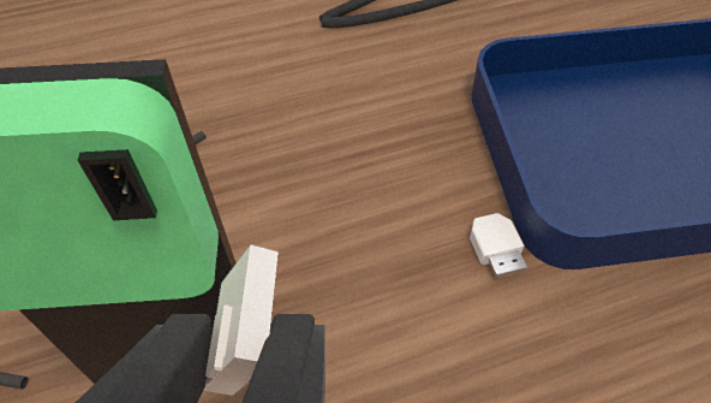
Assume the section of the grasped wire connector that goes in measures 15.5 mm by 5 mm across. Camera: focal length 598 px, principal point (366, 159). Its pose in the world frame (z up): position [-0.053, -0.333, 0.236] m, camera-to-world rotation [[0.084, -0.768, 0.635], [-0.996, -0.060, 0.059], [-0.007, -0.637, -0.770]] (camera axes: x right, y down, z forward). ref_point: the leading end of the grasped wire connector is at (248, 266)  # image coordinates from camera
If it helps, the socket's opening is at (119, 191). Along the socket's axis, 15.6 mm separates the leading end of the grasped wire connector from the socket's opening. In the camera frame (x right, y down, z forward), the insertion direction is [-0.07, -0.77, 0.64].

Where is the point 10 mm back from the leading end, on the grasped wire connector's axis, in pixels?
(241, 319)
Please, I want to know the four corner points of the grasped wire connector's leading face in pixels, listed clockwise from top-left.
(250, 243), (278, 250), (247, 287), (221, 281)
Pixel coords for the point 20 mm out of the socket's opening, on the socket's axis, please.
(96, 286)
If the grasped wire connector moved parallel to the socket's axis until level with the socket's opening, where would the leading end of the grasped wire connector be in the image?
(253, 196)
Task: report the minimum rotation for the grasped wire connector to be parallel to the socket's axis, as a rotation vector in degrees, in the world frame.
[0, 1, 4]
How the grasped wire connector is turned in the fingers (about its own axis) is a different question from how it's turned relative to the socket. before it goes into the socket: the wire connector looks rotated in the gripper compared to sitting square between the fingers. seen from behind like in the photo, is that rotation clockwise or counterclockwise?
clockwise
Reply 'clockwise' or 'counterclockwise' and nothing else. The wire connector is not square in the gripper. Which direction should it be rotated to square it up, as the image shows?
counterclockwise
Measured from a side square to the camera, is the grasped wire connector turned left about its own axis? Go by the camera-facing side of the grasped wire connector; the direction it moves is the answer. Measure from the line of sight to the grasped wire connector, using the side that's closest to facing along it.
No
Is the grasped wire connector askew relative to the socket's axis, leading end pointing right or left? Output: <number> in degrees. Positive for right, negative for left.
4
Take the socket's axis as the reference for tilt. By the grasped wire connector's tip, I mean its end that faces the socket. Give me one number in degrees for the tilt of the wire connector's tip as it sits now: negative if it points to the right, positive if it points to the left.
-4°
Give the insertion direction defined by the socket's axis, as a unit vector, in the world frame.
[0.99, 0.16, 0.00]
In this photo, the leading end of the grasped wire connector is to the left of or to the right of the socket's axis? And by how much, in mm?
24.7 mm right
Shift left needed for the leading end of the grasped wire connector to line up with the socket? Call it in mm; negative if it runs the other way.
24.7
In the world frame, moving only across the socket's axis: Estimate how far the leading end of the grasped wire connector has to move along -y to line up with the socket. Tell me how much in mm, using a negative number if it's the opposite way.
-24.3
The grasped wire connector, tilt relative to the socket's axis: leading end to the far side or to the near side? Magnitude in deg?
2 deg to the near side
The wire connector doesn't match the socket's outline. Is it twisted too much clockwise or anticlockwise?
clockwise
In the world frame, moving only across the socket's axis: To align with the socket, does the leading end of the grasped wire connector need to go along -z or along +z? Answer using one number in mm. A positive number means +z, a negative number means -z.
4.2
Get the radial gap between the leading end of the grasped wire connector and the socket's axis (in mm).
24.9
